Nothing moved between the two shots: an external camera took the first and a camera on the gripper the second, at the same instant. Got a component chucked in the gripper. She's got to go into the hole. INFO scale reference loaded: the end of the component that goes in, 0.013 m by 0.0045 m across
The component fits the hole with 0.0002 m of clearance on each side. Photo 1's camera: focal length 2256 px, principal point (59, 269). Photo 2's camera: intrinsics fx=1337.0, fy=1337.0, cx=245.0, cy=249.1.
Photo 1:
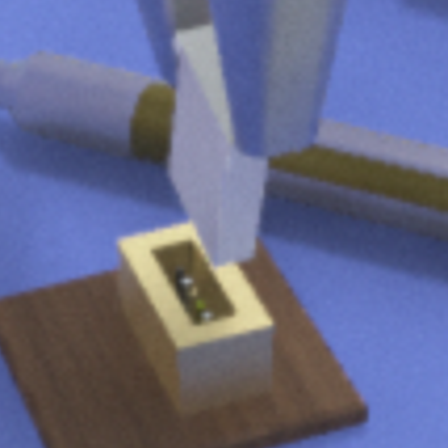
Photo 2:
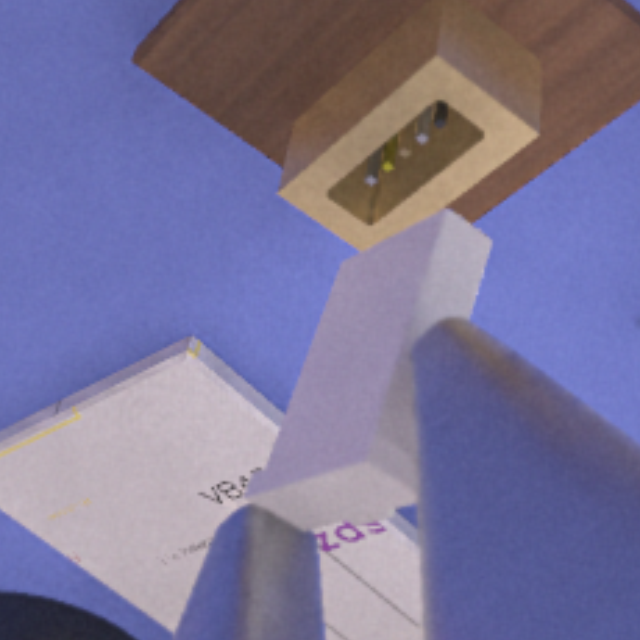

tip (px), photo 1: (210, 215)
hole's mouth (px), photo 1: (193, 281)
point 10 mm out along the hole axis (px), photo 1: (191, 203)
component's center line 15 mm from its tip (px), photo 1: (222, 119)
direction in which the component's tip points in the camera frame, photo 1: [-0.02, 0.59, 0.81]
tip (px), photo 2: (414, 250)
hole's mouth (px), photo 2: (403, 165)
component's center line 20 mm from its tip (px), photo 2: (332, 493)
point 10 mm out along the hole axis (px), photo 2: (390, 255)
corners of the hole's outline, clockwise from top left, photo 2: (322, 194), (439, 97), (488, 134), (370, 227)
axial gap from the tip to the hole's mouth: 7.9 mm
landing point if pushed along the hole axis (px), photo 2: (423, 179)
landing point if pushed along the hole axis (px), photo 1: (211, 276)
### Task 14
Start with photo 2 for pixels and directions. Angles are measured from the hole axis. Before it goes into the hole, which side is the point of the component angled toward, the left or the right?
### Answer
It's angled toward the right.
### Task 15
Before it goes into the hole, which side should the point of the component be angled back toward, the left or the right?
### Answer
It should be angled back toward the left.
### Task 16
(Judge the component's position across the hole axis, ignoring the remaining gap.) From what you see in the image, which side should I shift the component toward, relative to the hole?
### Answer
The left
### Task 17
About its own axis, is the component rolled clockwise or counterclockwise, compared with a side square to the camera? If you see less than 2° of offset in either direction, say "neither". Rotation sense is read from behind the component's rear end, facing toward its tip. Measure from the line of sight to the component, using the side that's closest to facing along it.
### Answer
clockwise
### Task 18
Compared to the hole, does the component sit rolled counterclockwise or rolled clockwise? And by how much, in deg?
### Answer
counterclockwise, 1°
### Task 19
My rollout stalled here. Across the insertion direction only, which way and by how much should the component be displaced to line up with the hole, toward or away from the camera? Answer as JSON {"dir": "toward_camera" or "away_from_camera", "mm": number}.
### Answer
{"dir": "toward_camera", "mm": 1.1}
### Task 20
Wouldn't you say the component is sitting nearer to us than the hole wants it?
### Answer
No
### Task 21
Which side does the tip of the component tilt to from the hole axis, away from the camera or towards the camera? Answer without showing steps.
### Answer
towards
